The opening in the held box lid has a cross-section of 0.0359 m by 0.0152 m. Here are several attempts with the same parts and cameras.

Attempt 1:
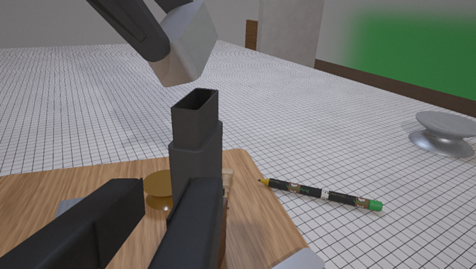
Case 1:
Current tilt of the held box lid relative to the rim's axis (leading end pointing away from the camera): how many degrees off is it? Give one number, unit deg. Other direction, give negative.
13

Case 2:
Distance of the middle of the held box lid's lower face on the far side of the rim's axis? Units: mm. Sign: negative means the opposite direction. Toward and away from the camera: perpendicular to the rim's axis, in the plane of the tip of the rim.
-6

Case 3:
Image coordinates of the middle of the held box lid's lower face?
[192, 59]

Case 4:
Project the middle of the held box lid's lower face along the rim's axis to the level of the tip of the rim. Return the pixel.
[194, 102]

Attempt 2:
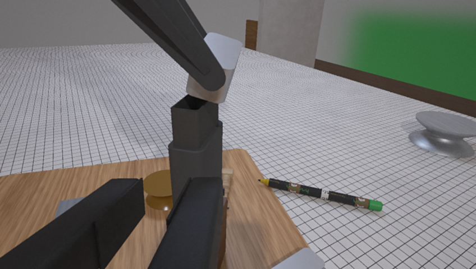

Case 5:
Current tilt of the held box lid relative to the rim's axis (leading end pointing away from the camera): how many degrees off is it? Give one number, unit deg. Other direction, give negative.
12

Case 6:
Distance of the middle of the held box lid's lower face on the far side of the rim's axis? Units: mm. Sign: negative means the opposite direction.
3

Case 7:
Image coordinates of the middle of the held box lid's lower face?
[212, 81]

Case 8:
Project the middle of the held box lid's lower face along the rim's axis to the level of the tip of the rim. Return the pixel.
[212, 96]

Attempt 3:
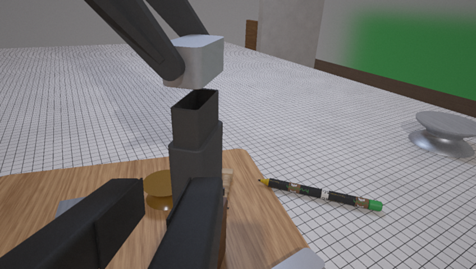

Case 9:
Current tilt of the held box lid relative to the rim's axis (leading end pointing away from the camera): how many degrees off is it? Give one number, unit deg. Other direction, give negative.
0

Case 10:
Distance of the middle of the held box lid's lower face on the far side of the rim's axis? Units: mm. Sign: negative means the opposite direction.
0

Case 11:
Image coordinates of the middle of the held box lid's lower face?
[196, 76]

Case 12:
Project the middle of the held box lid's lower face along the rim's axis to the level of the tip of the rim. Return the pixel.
[196, 98]

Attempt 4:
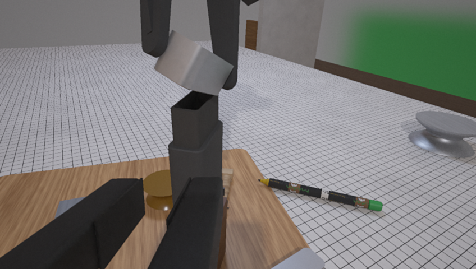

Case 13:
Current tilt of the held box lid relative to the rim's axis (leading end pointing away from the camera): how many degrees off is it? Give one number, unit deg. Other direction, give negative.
-9

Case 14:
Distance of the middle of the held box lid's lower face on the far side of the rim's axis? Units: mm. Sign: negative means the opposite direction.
-6

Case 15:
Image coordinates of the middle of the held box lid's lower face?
[189, 83]

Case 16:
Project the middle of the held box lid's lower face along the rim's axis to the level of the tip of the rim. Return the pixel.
[190, 103]

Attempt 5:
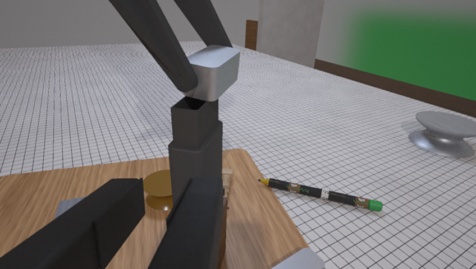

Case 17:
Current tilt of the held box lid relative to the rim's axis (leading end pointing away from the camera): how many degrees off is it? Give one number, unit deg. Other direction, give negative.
6

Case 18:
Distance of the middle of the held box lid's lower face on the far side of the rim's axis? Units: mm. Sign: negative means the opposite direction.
14

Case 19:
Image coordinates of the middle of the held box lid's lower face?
[212, 85]

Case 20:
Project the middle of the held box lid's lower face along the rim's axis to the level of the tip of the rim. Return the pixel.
[212, 89]

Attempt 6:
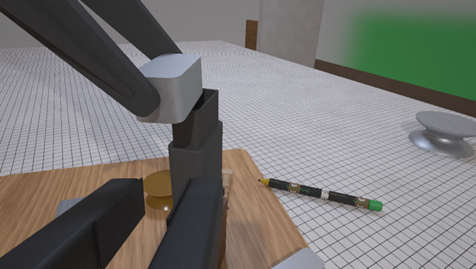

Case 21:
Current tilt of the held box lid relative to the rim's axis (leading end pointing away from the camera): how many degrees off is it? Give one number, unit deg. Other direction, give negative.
1

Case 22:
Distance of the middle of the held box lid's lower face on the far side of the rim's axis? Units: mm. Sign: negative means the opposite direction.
-18

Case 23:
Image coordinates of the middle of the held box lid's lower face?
[173, 104]

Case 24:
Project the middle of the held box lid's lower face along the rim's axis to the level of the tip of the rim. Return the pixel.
[174, 113]

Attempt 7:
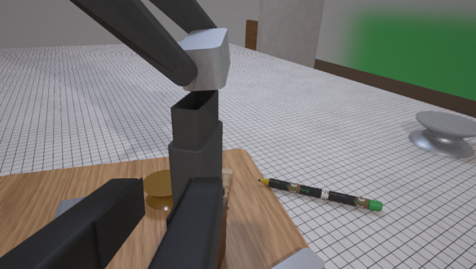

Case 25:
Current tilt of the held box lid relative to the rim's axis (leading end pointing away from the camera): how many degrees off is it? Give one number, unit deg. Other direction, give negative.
4

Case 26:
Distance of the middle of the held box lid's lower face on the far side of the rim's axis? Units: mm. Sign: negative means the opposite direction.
-2

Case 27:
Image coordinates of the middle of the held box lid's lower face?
[209, 74]

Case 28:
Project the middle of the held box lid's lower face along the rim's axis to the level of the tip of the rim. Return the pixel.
[209, 99]
